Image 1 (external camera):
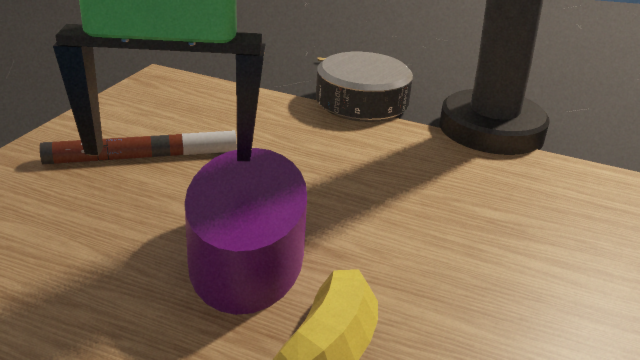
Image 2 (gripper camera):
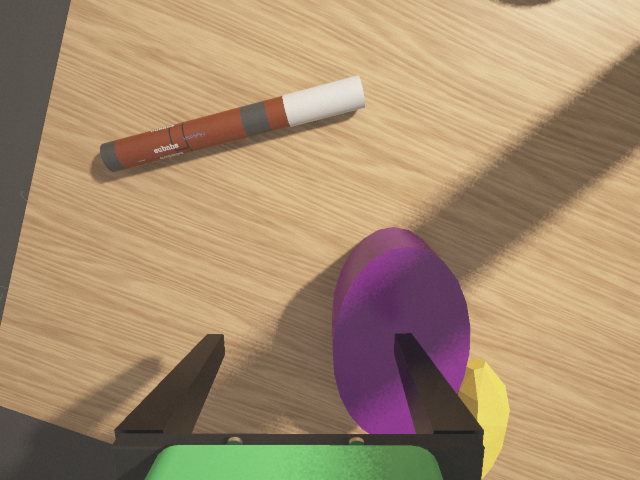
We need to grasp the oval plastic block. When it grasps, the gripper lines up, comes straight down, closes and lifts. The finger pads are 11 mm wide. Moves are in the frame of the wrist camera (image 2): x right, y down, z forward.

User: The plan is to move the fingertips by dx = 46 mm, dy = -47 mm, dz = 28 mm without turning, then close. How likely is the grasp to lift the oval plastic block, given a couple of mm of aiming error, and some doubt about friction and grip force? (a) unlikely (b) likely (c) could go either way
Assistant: a

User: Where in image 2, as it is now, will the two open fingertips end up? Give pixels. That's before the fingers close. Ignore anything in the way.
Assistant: [323, 243] and [471, 241]

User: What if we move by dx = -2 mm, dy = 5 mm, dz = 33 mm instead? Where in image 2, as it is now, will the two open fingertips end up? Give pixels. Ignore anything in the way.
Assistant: [235, 336] and [378, 335]

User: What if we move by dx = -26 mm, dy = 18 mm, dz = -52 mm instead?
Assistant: [106, 438] and [344, 438]
